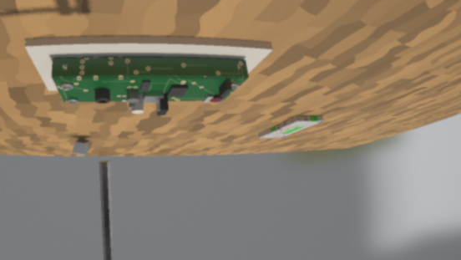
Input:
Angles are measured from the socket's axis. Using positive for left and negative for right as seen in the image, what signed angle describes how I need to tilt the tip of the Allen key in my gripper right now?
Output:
-1.5°
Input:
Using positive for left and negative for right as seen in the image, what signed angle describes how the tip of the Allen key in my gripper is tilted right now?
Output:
1.5°
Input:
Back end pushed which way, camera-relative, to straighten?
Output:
Toward the camera.
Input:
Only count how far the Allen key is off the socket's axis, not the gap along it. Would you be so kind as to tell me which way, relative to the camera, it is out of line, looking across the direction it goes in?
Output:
Toward the camera
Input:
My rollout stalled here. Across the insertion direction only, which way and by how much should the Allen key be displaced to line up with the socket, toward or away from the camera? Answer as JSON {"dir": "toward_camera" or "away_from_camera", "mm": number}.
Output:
{"dir": "away_from_camera", "mm": 29.1}
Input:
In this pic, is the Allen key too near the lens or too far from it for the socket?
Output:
Too near
